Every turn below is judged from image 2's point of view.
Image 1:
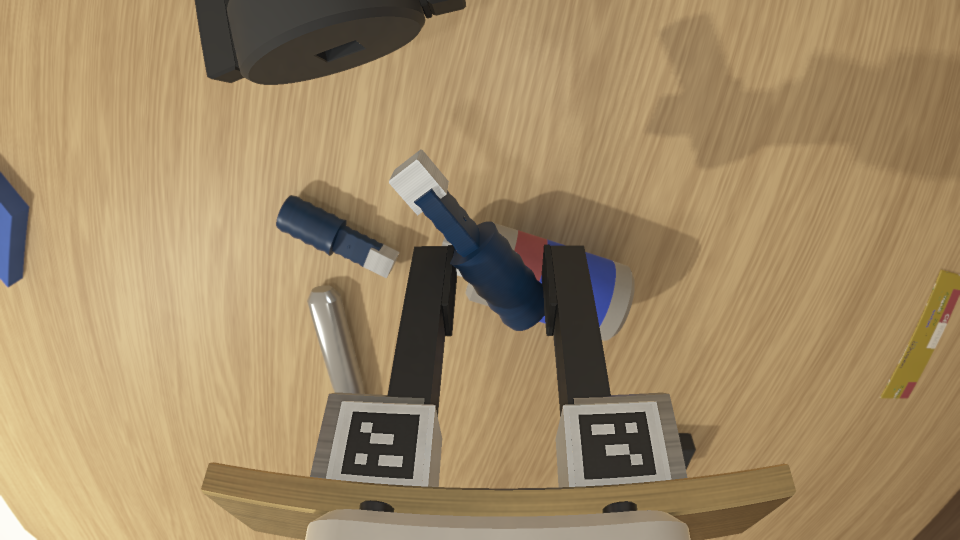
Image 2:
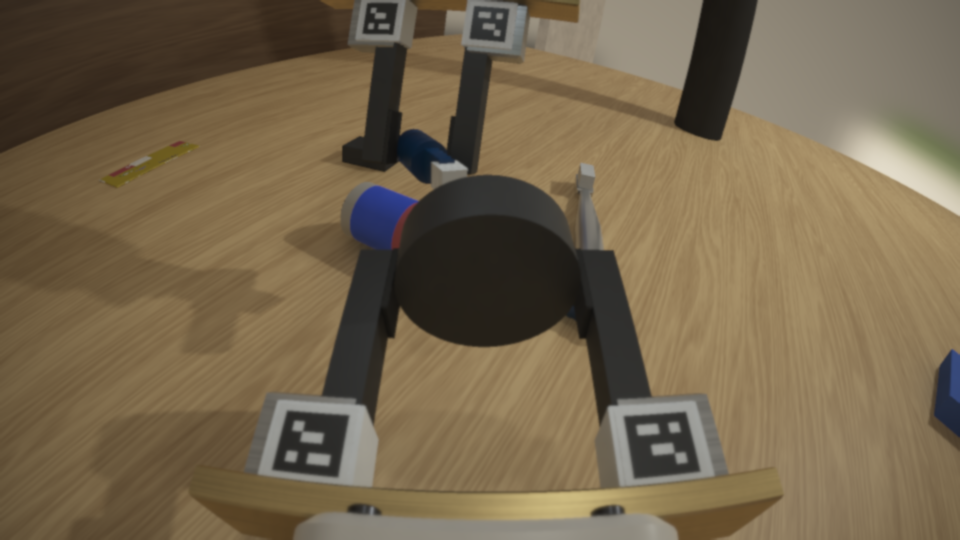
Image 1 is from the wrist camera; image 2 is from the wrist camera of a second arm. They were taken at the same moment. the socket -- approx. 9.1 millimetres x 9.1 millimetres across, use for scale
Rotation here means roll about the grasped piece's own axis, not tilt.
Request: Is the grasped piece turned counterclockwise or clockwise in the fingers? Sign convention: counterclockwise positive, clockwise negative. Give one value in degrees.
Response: +3
